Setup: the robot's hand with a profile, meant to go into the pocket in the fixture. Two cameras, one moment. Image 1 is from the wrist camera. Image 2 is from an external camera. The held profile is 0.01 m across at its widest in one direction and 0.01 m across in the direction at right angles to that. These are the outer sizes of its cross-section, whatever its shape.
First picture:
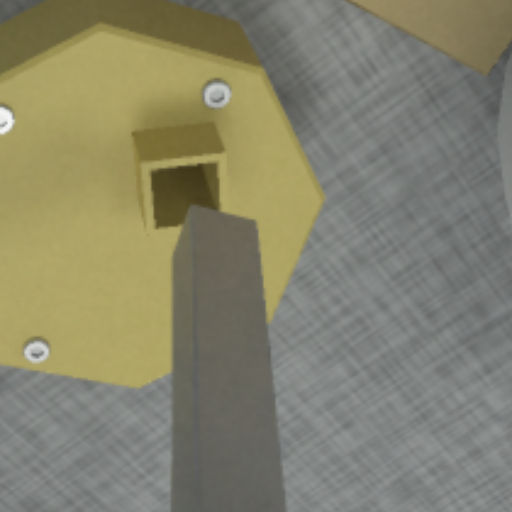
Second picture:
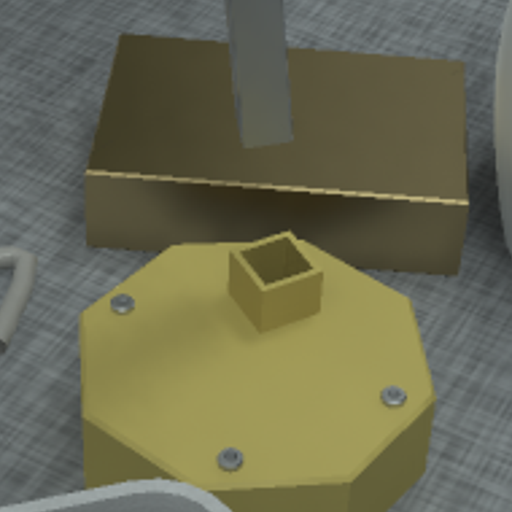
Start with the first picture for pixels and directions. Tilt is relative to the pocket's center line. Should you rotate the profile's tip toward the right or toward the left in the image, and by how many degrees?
Toward the left, 9°
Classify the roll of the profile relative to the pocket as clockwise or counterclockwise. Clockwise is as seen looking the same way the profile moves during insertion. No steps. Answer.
Clockwise
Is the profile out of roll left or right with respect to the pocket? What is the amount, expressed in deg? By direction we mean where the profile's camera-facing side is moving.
20° right
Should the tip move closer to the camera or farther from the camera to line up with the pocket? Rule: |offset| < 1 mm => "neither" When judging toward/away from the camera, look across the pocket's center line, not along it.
Farther
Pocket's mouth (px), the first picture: (186, 195)
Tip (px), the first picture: (214, 241)
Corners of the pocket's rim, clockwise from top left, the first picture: (149, 169), (218, 161), (220, 220), (154, 229)
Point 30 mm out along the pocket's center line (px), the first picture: (217, 295)
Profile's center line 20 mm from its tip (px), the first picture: (218, 328)
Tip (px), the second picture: (264, 128)
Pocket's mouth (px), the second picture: (276, 260)
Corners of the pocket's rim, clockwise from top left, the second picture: (239, 252), (287, 236), (314, 268), (265, 285)
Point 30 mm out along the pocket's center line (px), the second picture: (284, 143)
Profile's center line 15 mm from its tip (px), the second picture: (259, 70)
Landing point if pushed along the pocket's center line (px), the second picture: (258, 236)
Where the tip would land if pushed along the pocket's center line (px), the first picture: (184, 151)
